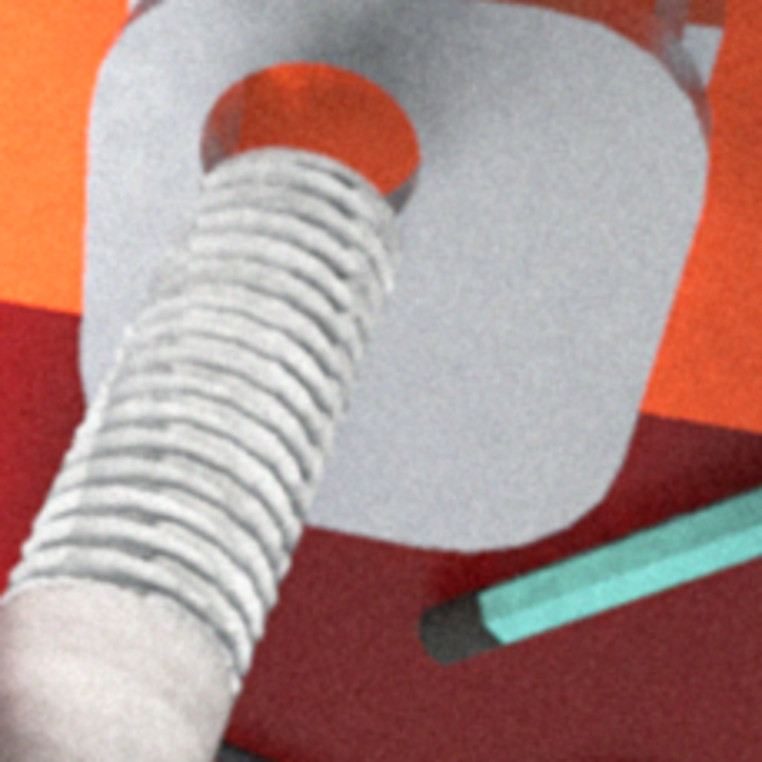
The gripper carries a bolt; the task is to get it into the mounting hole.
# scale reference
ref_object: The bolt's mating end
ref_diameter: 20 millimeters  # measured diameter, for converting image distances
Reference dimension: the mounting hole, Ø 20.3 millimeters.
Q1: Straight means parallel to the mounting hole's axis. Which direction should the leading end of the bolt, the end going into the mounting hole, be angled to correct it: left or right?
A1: left
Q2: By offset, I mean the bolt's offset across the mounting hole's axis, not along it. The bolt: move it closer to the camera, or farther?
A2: Closer
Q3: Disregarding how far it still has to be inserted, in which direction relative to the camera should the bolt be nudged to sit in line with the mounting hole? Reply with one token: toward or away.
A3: toward
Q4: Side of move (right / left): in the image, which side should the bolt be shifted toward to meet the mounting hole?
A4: Left
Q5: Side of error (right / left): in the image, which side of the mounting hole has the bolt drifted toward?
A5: Right
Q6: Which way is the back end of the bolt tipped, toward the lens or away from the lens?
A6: Away from the lens
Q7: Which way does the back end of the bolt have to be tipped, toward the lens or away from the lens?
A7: Toward the lens
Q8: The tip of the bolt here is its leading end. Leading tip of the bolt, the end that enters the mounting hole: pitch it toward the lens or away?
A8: Away
